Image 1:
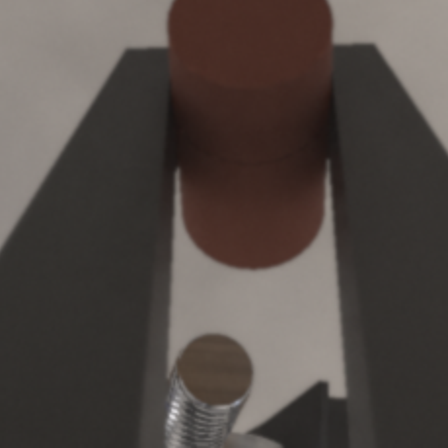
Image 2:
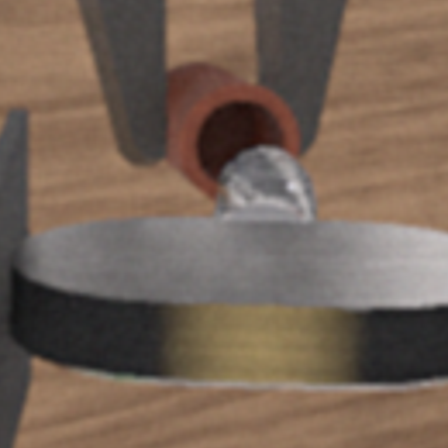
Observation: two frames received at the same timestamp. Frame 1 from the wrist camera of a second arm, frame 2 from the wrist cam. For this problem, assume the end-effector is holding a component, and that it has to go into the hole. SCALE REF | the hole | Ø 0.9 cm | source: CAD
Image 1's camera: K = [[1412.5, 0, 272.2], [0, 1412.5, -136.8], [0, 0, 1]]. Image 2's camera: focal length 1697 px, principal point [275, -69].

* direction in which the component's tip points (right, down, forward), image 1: [0.23, -0.69, -0.69]
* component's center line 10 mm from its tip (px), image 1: [196, 412]
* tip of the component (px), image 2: [266, 195]
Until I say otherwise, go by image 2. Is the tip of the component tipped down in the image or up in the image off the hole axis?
up
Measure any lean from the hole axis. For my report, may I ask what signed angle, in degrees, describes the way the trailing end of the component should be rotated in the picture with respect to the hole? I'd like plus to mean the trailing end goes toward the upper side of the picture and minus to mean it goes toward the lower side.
+2°
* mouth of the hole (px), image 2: [241, 145]
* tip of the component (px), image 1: [216, 369]
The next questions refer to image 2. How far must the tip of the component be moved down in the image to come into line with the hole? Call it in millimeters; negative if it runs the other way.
-0.1
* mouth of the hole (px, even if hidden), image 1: [253, 208]
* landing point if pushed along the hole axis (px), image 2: [202, 147]
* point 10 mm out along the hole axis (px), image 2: [263, 160]
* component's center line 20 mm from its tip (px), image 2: [264, 255]
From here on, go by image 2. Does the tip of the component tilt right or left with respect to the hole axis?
right
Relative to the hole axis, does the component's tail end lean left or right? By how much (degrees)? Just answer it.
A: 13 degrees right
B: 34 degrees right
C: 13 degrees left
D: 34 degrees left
C
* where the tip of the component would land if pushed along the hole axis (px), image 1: [207, 207]
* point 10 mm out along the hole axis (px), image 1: [254, 272]
